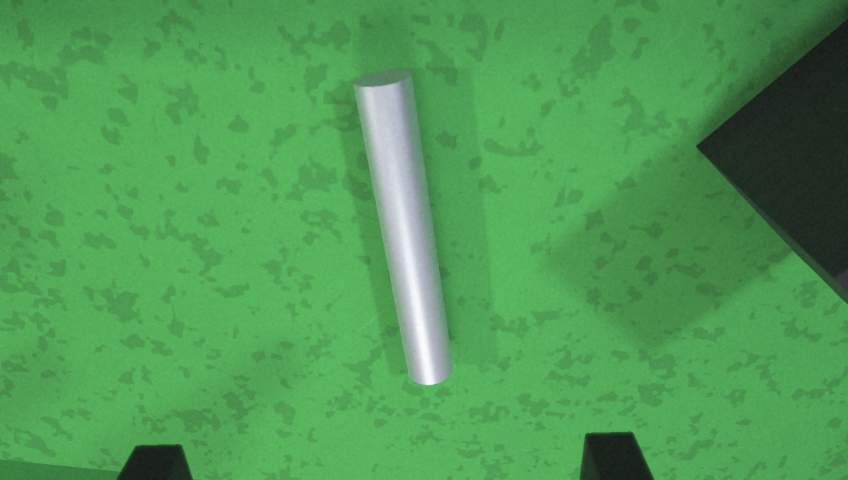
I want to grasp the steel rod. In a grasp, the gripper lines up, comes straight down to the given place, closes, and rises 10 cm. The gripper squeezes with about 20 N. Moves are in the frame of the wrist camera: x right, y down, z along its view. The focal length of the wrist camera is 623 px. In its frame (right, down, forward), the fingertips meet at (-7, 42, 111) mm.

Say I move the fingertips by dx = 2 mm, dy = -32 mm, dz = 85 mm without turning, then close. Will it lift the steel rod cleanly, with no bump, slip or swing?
No

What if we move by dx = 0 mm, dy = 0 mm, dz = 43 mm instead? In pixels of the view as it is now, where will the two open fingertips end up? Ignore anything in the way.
(257, 412) and (536, 405)

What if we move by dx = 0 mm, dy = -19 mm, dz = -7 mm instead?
(178, 385) and (590, 373)

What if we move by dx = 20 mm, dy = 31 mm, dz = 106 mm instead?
(363, 452) and (561, 446)
